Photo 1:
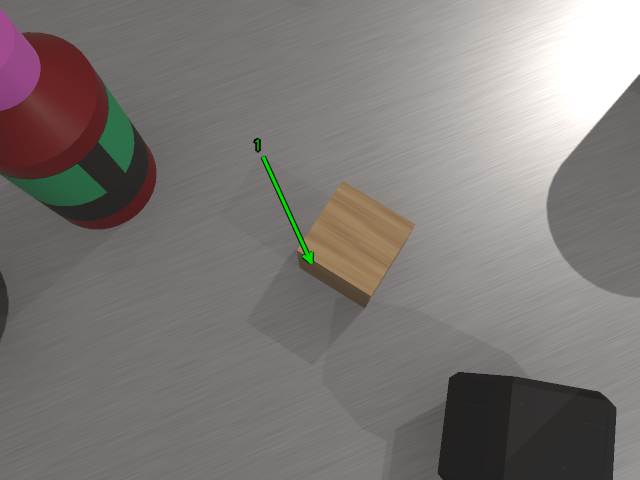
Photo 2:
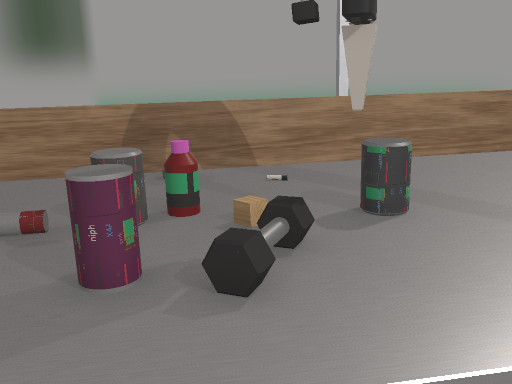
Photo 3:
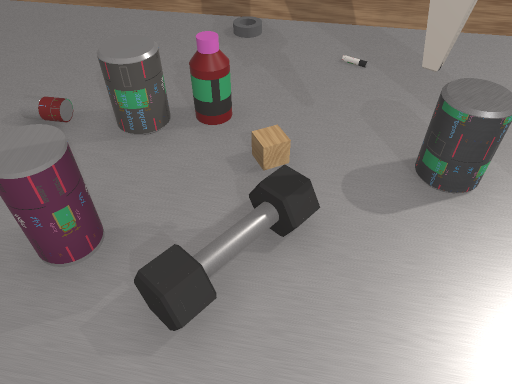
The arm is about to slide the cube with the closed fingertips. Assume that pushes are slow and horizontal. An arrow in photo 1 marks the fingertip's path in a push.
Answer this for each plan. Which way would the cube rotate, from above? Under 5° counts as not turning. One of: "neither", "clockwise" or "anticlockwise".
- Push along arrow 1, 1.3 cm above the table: anticlockwise
